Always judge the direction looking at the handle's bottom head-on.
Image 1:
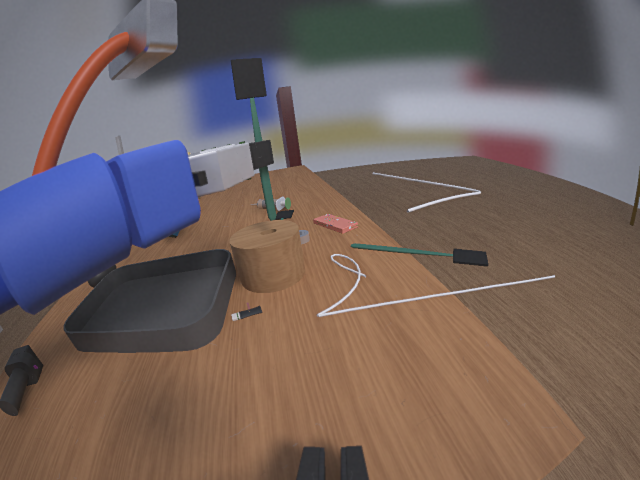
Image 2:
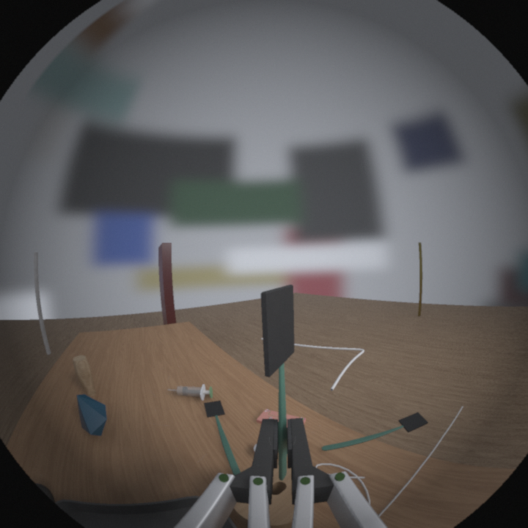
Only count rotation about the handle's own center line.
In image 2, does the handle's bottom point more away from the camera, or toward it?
away
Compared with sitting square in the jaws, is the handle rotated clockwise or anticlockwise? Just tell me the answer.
anticlockwise
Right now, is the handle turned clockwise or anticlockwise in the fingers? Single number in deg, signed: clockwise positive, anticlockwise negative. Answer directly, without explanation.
-25.1
